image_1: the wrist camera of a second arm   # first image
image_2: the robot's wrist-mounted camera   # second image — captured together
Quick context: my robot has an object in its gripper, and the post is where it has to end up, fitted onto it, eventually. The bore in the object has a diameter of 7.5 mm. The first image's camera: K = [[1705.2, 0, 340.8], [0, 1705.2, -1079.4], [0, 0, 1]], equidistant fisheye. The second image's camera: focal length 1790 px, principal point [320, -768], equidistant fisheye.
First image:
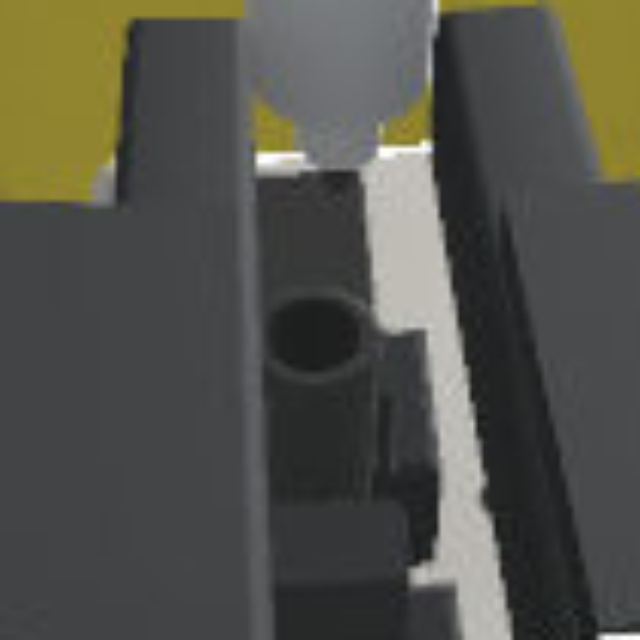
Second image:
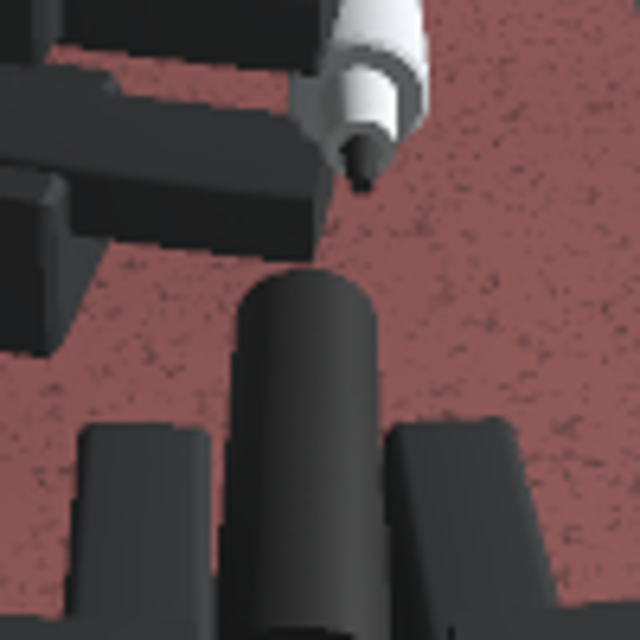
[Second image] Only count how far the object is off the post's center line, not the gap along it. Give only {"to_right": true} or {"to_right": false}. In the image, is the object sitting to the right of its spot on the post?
{"to_right": false}

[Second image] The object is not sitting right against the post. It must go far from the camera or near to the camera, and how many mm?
Near to the camera, by 1.7 mm.

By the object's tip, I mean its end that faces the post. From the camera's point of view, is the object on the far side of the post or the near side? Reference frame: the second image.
The far side

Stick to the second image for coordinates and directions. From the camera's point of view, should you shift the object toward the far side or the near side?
The near side
